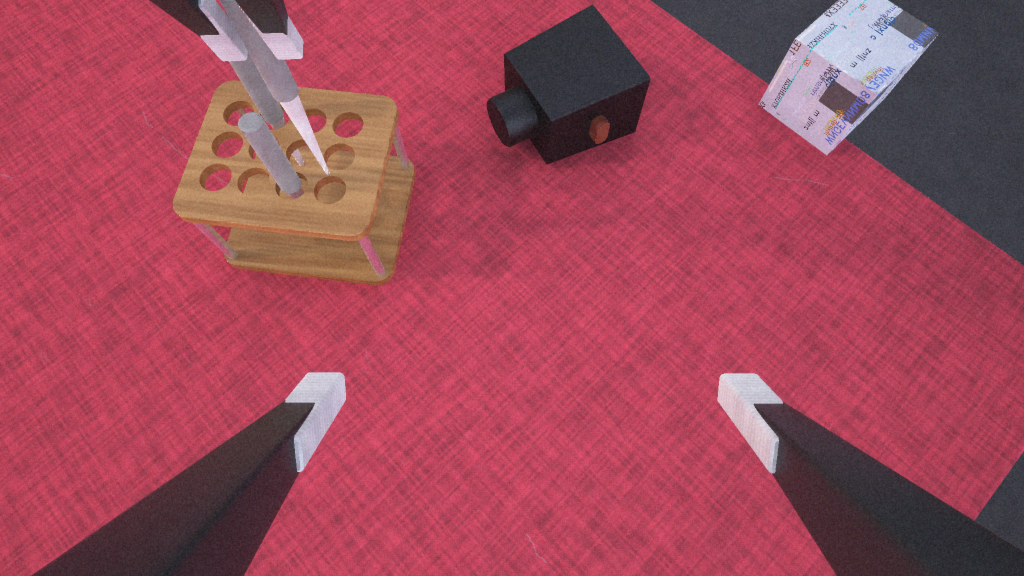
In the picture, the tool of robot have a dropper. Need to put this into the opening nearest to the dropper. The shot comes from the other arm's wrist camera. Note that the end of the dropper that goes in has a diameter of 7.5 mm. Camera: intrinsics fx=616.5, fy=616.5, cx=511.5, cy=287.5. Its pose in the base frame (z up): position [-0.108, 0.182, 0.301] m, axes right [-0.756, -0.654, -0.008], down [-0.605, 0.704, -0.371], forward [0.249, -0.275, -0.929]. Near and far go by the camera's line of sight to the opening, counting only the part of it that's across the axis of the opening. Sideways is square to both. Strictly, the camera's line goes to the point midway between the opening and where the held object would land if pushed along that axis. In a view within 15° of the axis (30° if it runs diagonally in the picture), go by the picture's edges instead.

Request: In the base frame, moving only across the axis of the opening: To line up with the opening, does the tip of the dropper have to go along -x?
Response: Yes
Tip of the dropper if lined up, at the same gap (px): x=324, y=180
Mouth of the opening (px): x=329, y=189

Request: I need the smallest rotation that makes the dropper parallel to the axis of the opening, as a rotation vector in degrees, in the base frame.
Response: [0, 0, 0]

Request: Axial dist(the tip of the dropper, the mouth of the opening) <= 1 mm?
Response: No
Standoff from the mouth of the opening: 8.0 mm
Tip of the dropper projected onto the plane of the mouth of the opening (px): x=332, y=182

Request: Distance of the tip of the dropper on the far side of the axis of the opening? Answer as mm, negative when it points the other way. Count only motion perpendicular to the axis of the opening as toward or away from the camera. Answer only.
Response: 3.0

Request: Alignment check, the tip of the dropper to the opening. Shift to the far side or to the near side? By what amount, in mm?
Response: 3.0 mm to the near side
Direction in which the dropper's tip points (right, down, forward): [0.01, 0.37, 0.93]
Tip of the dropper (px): x=327, y=172
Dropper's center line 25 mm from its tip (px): x=310, y=139

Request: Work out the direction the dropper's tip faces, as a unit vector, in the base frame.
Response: [0.00, 0.00, -1.00]
